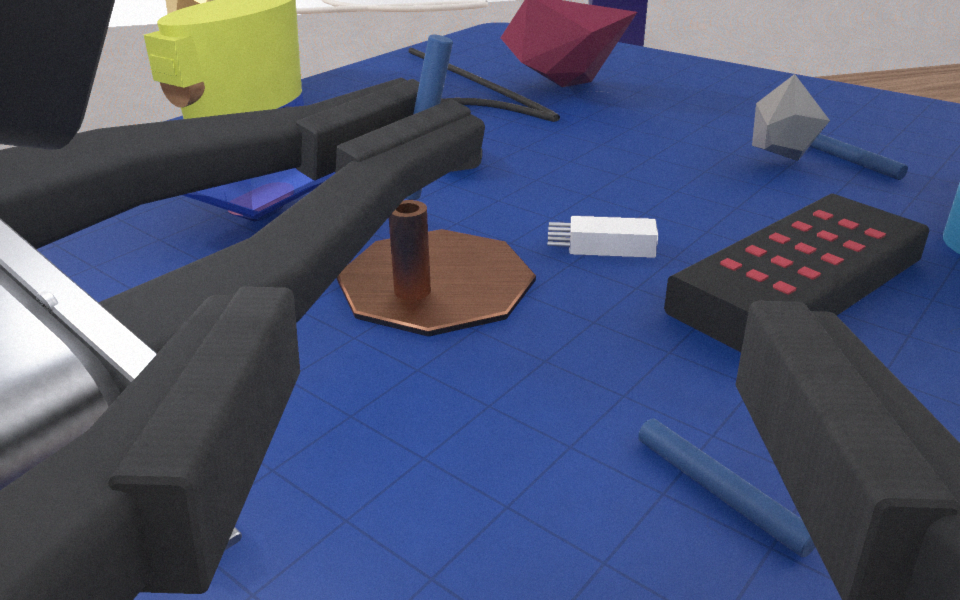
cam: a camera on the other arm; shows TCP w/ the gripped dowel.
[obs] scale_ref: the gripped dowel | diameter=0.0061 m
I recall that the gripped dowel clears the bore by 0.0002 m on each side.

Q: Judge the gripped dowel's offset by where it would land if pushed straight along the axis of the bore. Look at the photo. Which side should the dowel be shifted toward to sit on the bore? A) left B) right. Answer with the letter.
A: A

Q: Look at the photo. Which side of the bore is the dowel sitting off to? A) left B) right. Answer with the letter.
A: B

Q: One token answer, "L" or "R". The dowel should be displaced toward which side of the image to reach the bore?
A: L

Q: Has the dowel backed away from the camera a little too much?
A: No

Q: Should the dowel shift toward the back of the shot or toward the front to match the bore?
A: Toward the back

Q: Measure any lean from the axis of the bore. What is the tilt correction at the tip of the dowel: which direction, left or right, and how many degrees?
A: Right, 14°

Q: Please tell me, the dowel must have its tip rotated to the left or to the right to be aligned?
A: To the right.
